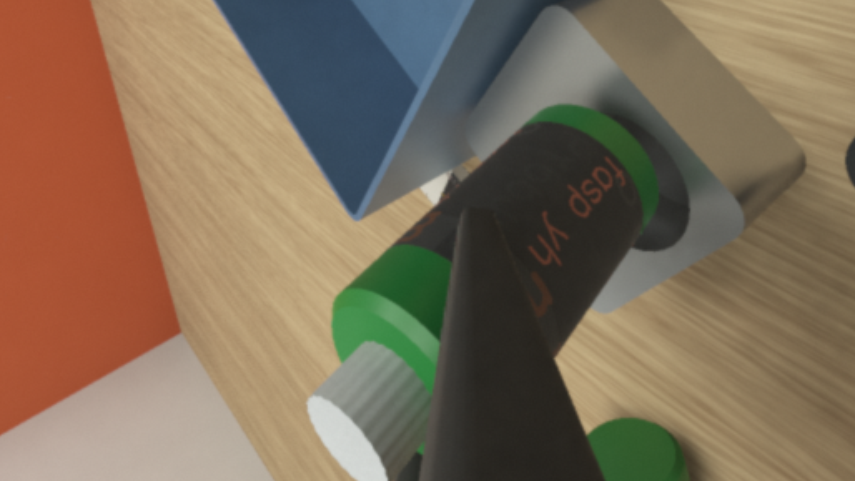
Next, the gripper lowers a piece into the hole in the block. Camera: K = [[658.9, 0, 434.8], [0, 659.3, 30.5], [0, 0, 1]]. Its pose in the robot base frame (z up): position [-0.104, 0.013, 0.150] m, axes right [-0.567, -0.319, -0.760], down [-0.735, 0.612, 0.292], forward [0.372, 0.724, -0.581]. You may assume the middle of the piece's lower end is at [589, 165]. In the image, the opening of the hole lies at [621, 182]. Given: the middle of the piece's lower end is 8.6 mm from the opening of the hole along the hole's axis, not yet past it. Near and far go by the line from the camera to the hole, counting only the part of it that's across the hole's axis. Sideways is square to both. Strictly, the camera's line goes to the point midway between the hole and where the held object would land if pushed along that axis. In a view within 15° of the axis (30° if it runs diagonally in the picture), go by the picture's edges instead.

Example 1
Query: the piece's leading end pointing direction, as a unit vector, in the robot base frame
[0.18, 0.05, -0.98]
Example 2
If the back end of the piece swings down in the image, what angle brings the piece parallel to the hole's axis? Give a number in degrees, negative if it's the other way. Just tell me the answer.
-10
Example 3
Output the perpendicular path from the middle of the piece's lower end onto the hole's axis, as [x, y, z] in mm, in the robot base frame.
[-6.9, 4.4, 0.0]
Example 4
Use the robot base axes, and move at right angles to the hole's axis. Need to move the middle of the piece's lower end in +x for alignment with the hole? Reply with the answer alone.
No
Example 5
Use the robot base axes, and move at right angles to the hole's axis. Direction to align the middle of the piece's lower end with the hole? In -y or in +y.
+y
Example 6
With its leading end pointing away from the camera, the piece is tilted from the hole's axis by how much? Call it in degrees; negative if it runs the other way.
+4
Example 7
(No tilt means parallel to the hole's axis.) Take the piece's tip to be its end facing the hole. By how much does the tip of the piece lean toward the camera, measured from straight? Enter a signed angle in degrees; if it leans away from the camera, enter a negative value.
-4°
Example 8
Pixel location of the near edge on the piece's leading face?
[630, 135]
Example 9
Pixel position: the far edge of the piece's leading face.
[554, 192]
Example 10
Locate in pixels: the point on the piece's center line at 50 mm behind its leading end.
[467, 305]
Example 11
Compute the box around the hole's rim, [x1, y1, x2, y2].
[562, 112, 689, 251]
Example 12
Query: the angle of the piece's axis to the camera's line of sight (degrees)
45°
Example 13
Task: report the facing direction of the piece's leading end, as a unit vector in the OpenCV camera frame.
[0.62, -0.39, 0.68]
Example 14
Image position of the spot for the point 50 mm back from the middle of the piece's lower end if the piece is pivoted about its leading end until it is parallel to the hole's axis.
[431, 270]
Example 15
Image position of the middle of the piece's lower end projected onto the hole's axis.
[599, 197]
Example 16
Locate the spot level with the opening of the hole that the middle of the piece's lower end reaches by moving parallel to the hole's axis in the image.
[611, 151]
